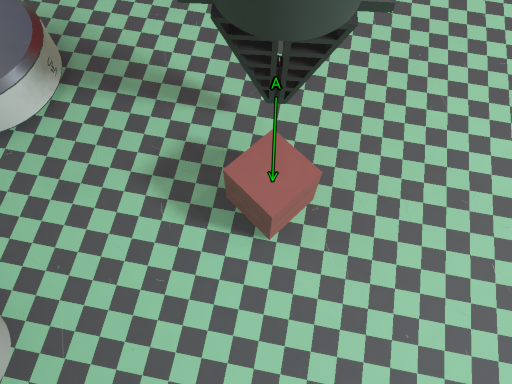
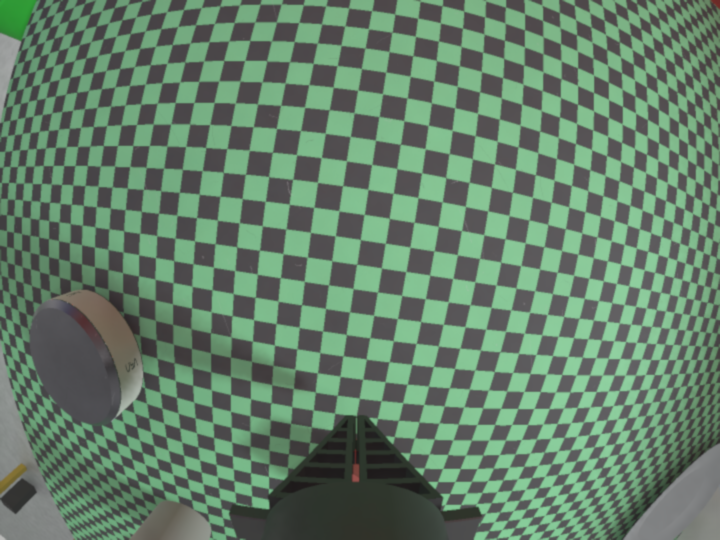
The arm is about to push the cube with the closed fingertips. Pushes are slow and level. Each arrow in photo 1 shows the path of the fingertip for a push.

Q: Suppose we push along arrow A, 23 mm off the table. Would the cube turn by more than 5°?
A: No
